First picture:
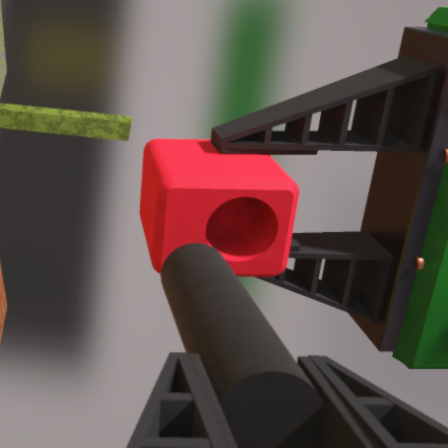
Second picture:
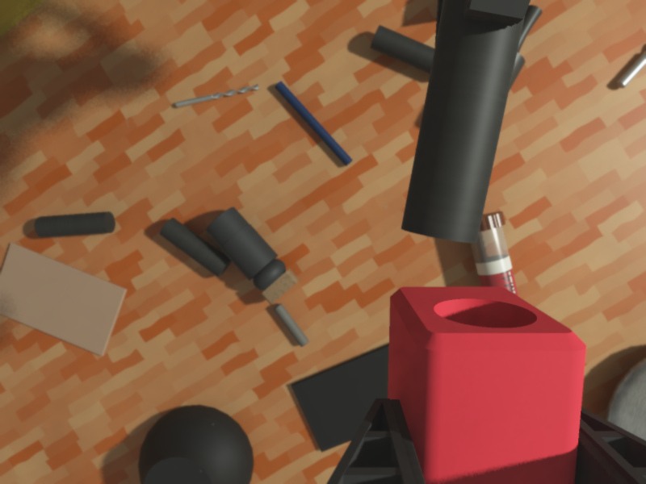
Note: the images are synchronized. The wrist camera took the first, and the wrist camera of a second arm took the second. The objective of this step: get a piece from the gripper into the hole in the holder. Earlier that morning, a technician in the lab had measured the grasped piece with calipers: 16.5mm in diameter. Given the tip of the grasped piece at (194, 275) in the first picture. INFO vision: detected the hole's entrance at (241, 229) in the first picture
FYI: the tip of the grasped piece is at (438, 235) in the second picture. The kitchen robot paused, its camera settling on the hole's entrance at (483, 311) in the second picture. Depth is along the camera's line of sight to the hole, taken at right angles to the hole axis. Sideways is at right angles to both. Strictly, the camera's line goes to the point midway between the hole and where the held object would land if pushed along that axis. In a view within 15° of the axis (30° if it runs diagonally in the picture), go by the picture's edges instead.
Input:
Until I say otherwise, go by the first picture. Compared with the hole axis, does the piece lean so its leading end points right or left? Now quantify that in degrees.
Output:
3.9° left
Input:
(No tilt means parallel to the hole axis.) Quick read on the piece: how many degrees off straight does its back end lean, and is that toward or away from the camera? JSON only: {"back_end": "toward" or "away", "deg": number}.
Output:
{"back_end": "toward", "deg": 8.5}
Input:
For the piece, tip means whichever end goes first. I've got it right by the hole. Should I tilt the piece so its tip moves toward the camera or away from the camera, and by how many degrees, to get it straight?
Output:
Tip toward the camera, 8.5°
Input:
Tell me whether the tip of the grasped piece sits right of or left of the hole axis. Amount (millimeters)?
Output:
15.4 mm left
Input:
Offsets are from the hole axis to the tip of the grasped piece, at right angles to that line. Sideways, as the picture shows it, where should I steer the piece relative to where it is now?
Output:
Further right
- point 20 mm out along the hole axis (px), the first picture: (266, 271)
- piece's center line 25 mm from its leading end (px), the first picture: (220, 325)
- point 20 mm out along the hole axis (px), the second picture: (489, 209)
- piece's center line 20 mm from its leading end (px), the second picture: (456, 144)
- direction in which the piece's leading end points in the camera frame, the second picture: [-0.16, 0.98, 0.13]
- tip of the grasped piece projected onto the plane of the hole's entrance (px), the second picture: (436, 292)
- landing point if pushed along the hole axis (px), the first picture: (184, 248)
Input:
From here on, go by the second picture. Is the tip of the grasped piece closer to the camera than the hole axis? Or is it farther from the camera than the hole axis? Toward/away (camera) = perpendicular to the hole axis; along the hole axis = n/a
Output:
farther
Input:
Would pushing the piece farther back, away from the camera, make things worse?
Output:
Yes
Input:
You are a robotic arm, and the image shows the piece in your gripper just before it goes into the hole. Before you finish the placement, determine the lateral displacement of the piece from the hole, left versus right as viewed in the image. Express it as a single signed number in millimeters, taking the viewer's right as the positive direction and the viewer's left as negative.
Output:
-9.7 mm
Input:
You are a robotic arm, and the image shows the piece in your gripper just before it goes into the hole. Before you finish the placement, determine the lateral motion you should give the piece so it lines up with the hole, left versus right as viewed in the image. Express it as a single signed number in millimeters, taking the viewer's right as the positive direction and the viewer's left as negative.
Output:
+9.7 mm
